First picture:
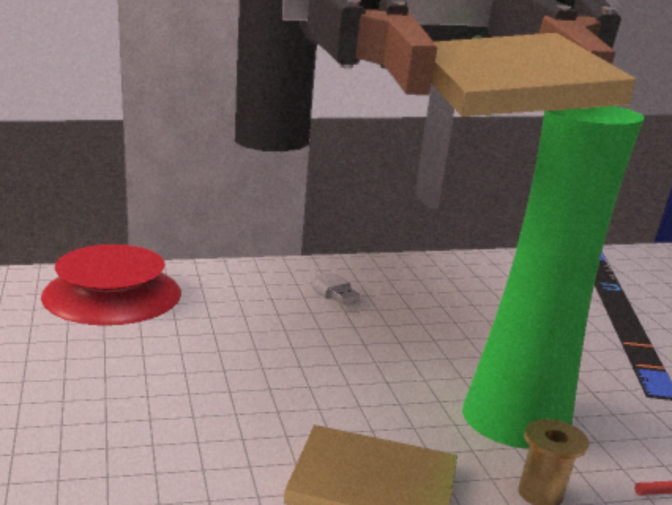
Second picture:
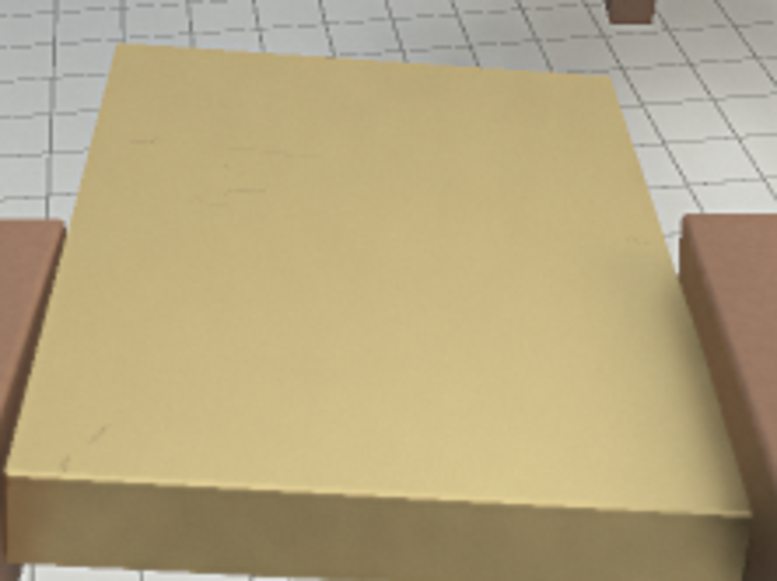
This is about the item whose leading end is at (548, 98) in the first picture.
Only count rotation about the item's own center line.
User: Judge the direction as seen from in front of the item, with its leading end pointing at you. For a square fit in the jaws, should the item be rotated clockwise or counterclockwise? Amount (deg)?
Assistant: 5.4 deg clockwise
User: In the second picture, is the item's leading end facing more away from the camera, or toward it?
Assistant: Away
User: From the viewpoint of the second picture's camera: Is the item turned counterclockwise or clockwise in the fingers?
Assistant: Clockwise
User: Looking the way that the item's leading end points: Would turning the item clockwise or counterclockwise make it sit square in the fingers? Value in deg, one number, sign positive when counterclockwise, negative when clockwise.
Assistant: 5.4
